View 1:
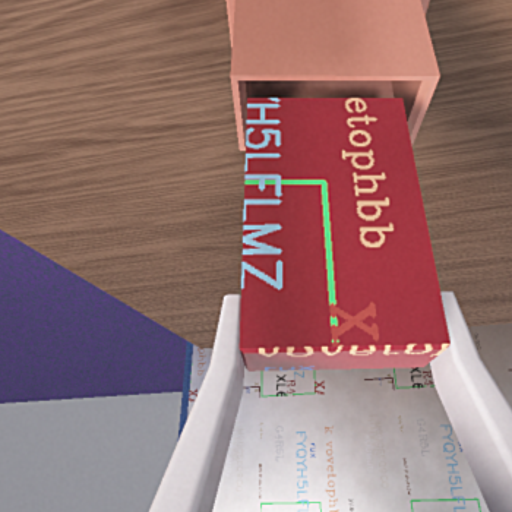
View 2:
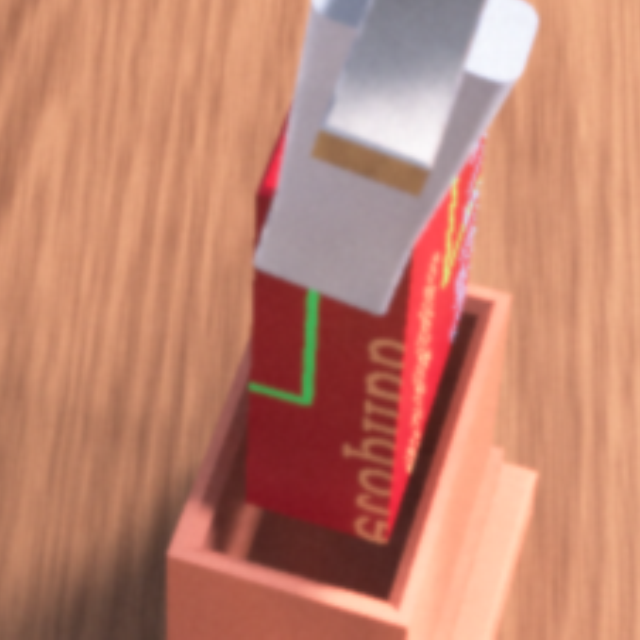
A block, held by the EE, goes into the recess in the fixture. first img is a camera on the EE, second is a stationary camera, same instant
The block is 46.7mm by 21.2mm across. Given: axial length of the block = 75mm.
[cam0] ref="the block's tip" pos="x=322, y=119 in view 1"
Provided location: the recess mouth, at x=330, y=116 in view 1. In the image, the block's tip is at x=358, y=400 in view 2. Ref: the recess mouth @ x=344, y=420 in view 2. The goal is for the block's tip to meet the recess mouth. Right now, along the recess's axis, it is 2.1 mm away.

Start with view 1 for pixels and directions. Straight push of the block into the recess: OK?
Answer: Not yet. Move the block 3 mm to the right. Then push it straight in.
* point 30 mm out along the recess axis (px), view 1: x=337, y=195
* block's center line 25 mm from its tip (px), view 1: x=327, y=184
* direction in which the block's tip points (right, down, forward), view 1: [-0.03, -0.86, 0.51]
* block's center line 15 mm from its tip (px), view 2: x=363, y=342
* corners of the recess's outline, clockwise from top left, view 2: x=304, y=261, x=479, y=308, x=388, y=596, x=200, y=540
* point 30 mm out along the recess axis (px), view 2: x=353, y=302
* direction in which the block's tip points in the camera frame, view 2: [0.06, 0.69, 0.72]
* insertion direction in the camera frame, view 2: [0.06, 0.70, 0.72]
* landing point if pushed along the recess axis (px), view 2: x=357, y=408
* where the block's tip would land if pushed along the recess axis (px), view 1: x=322, y=114
